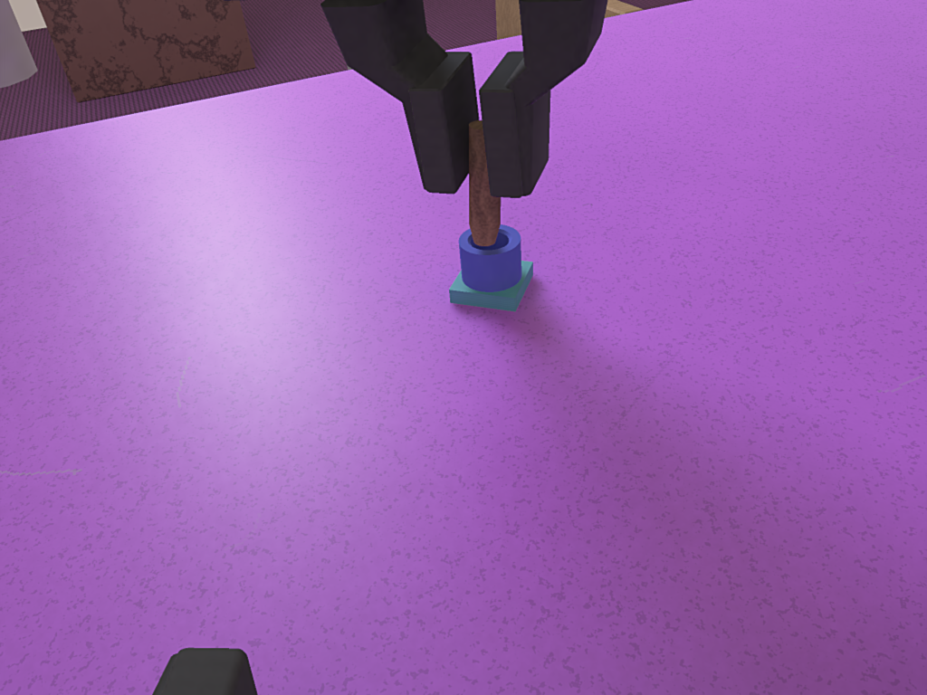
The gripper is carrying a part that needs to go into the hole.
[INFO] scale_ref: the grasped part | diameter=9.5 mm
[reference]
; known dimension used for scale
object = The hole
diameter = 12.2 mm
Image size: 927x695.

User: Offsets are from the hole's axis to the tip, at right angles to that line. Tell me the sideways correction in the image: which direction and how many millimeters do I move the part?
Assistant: Right, 2 mm
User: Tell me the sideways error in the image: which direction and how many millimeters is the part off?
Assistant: Left, 2 mm
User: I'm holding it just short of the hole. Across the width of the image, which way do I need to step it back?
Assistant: To the right.
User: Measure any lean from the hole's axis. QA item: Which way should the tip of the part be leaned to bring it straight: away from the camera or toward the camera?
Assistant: The tip should be leaned 4° away from the camera.
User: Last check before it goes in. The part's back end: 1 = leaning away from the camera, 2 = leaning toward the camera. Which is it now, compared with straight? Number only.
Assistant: 1
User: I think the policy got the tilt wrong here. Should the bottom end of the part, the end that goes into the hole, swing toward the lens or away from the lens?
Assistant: away
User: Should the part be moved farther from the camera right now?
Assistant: Yes
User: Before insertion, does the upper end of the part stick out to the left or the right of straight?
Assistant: right
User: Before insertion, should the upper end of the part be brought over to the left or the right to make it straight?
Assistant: left
